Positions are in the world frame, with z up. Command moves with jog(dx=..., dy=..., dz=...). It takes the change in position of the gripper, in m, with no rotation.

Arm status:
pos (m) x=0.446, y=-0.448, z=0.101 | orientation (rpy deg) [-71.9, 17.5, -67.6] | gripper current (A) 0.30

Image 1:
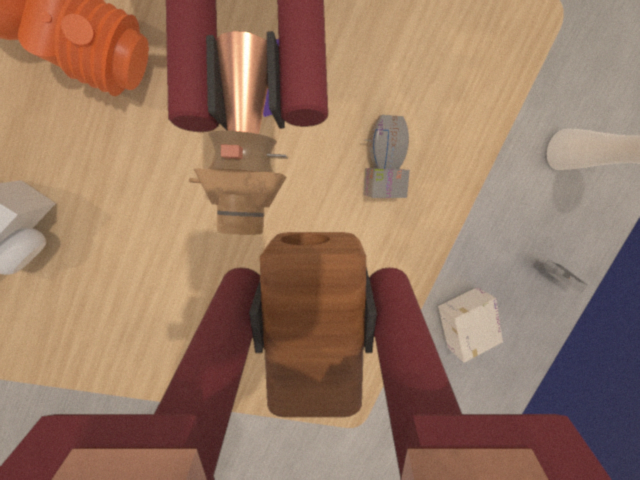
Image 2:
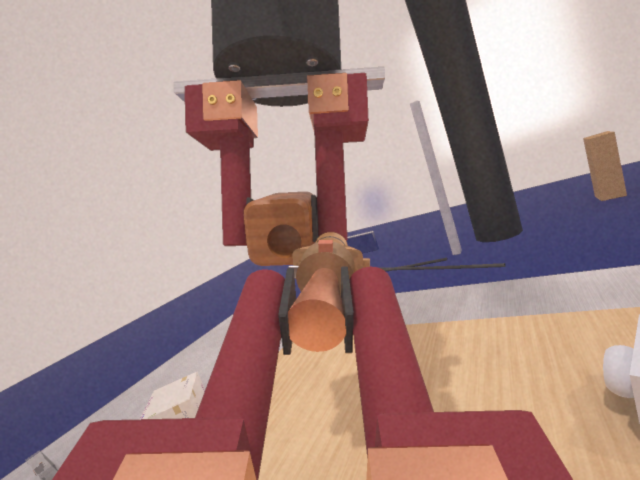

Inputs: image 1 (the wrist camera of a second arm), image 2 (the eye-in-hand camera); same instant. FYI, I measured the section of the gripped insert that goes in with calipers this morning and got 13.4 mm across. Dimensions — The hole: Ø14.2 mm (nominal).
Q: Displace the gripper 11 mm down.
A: jog(dx=0.000, dy=0.000, dz=-0.011)
